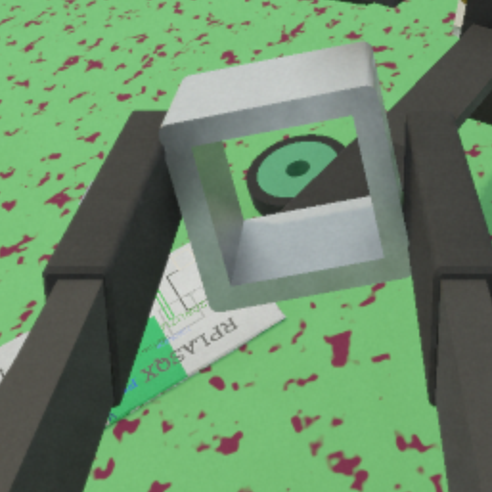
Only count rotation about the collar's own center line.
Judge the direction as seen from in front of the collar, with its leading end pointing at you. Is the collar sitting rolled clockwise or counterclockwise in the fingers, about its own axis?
clockwise
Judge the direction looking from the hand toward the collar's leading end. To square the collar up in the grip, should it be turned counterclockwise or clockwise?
clockwise
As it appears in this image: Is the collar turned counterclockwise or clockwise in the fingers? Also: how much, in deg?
counterclockwise, 12°
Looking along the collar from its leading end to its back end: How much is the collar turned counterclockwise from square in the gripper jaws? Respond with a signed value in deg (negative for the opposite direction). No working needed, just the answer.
-12
